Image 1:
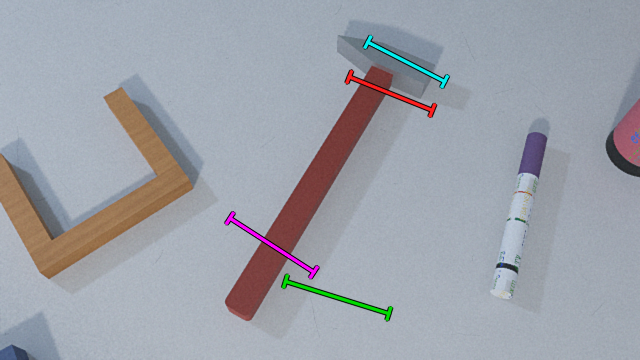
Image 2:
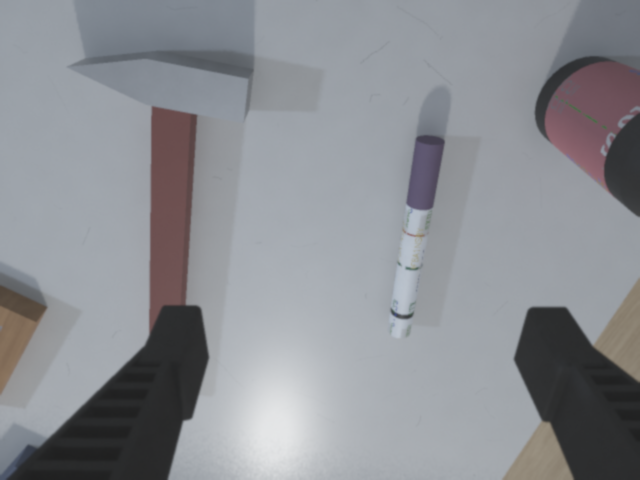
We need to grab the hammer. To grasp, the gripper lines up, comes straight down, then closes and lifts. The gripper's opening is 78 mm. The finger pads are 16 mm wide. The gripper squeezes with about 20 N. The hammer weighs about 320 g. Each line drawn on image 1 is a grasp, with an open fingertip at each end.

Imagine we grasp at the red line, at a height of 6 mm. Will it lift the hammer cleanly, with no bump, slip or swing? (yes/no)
yes

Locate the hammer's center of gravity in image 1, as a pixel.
(380, 82)
